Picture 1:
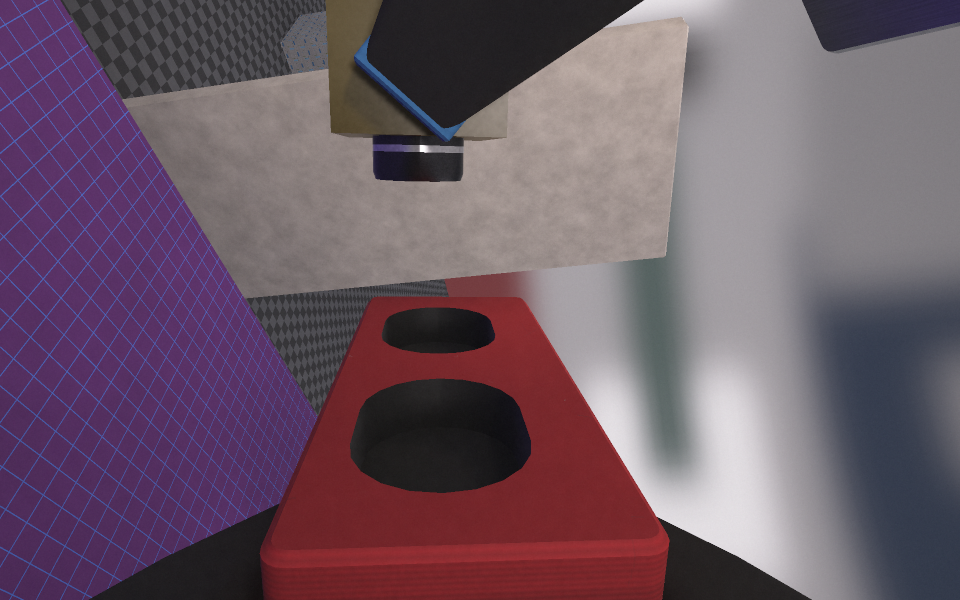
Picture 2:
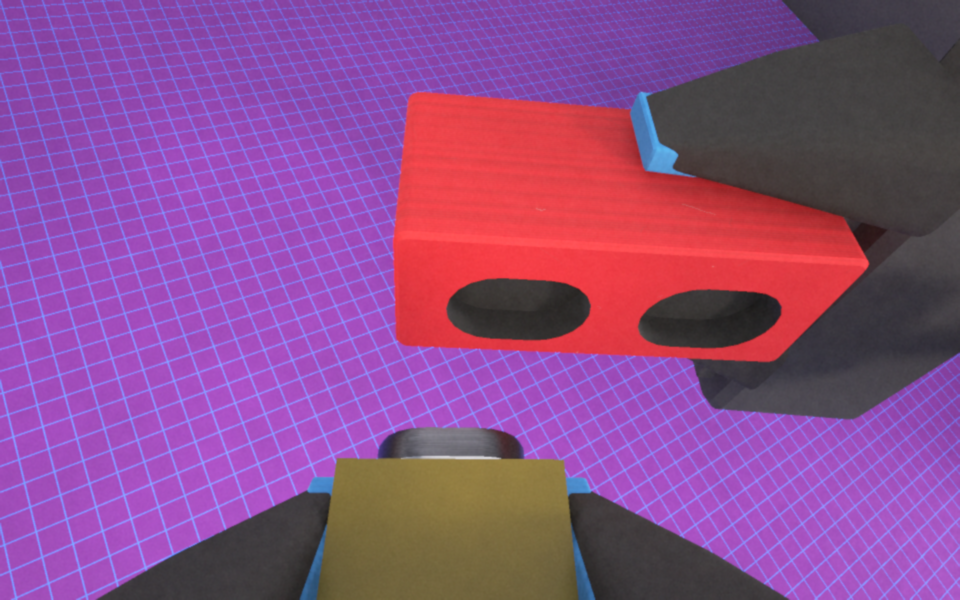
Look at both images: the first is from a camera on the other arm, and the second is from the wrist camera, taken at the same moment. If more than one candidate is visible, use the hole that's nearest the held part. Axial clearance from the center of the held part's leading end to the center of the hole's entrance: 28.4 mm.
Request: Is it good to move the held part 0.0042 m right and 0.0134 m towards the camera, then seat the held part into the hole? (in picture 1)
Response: No. Twist the held part 3° clockwise, as seen from its rear end. Then make that move, and push it straight in.

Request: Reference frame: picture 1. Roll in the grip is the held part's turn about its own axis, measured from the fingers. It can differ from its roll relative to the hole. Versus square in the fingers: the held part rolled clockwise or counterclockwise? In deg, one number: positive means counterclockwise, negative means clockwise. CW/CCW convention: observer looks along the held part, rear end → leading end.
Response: 0

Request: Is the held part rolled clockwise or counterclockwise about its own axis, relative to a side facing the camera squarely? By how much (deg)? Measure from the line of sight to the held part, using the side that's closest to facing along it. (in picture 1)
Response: Counterclockwise, 2°
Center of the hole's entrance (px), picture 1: [438, 327]
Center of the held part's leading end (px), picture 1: [418, 178]
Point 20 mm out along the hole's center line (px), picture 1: [439, 227]
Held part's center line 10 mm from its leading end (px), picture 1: [417, 128]
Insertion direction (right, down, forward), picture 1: [-0.02, 0.97, 0.25]
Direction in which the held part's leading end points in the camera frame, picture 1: [-0.02, 0.97, 0.25]
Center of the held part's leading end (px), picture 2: [451, 446]
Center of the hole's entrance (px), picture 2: [518, 311]
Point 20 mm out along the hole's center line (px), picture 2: [524, 397]
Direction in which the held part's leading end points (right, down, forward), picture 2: [-0.01, -0.80, 0.60]
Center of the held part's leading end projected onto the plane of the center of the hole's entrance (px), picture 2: [453, 320]
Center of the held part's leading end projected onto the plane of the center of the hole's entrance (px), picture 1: [418, 309]
